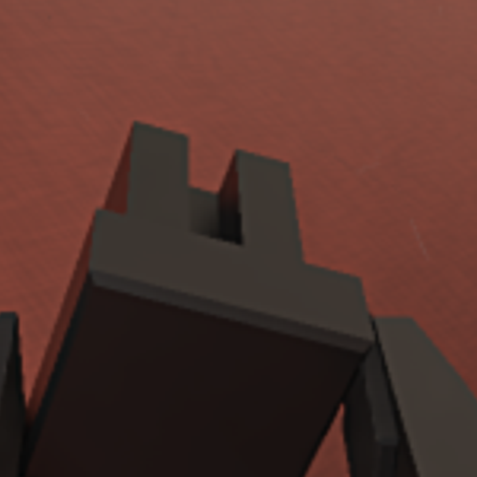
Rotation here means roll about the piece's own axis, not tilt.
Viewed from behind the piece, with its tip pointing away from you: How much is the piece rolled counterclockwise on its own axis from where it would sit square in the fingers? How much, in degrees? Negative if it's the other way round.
-18
